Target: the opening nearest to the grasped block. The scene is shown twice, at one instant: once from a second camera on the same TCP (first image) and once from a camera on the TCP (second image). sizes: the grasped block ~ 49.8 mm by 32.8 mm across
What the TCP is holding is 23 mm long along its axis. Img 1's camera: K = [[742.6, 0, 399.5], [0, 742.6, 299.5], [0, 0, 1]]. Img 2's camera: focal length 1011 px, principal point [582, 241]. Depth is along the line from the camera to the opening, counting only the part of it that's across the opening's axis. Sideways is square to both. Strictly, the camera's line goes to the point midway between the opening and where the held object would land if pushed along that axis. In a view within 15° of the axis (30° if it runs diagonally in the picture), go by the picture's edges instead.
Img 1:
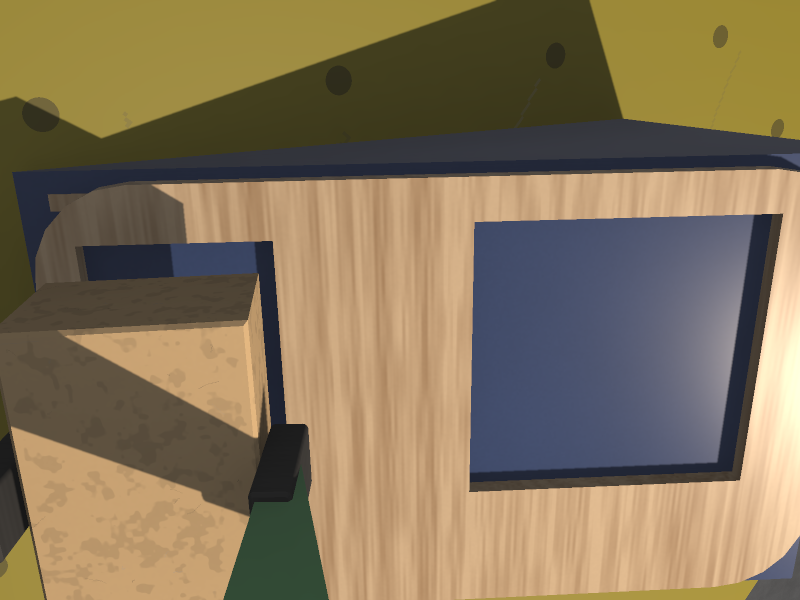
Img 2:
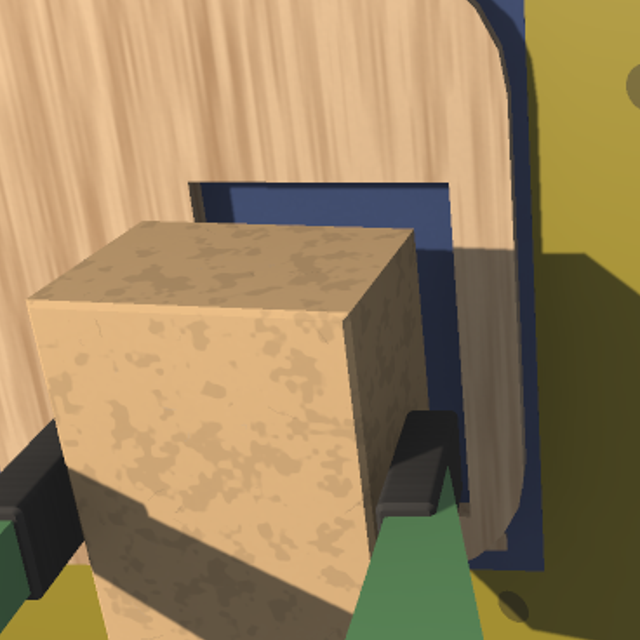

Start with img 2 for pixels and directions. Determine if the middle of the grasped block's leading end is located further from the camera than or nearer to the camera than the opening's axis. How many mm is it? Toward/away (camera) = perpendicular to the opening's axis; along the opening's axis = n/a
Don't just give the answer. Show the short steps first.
Img 2: leading end at [303, 408], opening at [337, 359]
Img 1: leading end at [172, 417], opening at [190, 376]
Let g be the gap along the axis, d the offset away from img 2's camera, and s the offset to the right in img 2
s ≈ -0.4 mm
In img 2 it looks 7.3 mm out along the axis: 0.54 g + 0.84 d = 7.3
In img 1 it looks 7.4 mm out along the axis: 0.47 g - 0.88 d - 0.06 s = 7.4
Solving: g = 14.5 mm, d = -0.6 mm
=> 0.6 mm nearer
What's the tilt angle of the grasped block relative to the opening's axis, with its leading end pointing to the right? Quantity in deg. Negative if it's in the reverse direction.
+3
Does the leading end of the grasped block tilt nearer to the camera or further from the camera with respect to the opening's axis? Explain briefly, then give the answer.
If it were straight, the grasped block would be seen about 36° from end-on
It's seen about 38° from end-on
Its tail end leans 38 - 36 = 2° further from the camera, so its leading end points nearer to the camera
=> Nearer
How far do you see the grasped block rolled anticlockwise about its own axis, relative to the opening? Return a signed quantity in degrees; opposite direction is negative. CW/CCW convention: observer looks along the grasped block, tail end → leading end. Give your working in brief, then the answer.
Across its leading end, its midline runs from [184, 402] to [426, 415]
Matched to the opening, that would run from [184, 402] to [426, 415]
So it's rolled about 0°
=> 0
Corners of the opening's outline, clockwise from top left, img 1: [74, 246], [272, 240], [291, 489], [117, 496]
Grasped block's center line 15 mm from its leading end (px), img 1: [155, 463]
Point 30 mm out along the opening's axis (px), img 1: [147, 462]
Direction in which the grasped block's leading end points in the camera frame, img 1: [-0.11, -0.32, 0.94]
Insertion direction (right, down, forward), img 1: [-0.05, -0.34, 0.94]
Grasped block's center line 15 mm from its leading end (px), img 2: [252, 479]
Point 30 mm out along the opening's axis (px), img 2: [260, 485]
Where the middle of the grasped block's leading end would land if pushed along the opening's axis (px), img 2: [337, 354]
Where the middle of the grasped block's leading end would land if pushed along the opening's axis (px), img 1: [190, 379]
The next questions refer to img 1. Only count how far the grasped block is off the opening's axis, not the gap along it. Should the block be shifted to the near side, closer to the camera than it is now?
Yes
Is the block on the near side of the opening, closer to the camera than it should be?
No
